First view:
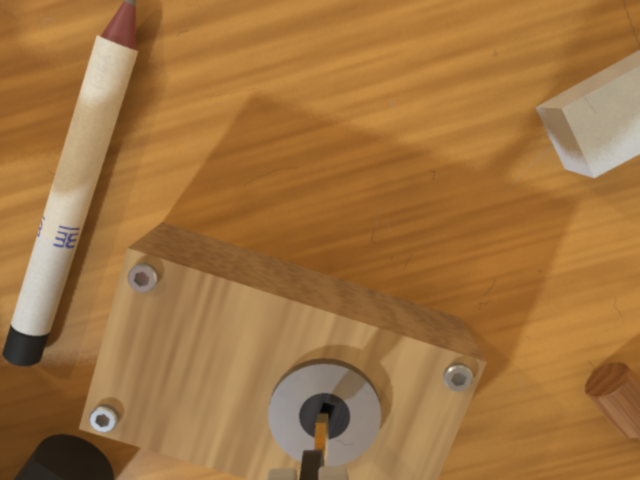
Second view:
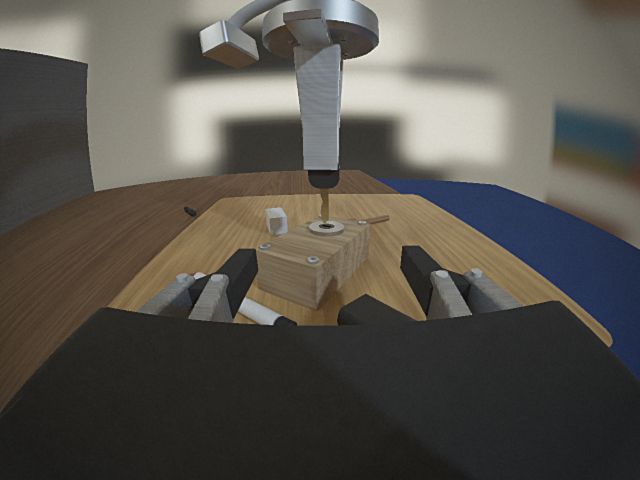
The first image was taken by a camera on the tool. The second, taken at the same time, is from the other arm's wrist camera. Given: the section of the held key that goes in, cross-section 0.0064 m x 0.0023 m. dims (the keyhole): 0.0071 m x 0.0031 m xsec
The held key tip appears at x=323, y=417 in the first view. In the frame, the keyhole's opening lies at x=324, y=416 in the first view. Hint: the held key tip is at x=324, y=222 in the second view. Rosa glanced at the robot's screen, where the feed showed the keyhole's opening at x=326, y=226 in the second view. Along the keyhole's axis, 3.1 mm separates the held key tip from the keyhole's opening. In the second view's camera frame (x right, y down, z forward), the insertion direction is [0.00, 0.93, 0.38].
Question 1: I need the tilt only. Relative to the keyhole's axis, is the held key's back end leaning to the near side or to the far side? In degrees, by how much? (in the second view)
2 degrees to the near side

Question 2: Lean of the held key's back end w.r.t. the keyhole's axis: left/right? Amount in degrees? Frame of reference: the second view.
1 degree left

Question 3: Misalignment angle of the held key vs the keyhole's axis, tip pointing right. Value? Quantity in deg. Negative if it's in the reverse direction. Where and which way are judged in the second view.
1

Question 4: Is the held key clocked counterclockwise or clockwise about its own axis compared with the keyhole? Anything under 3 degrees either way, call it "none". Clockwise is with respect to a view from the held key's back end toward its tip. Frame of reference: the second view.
counterclockwise
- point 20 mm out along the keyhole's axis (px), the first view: x=324, y=464
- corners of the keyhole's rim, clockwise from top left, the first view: x=323, y=401, x=335, y=405, x=326, y=431, x=313, y=427
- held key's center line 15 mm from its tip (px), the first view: x=320, y=452
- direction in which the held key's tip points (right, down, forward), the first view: [0.05, -0.21, 0.98]
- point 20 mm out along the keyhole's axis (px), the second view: x=326, y=201
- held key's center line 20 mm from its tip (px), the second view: x=324, y=197
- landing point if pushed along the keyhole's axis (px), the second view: x=324, y=226
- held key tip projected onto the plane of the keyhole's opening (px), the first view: x=323, y=410

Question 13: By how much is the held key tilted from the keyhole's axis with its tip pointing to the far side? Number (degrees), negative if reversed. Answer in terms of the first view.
1
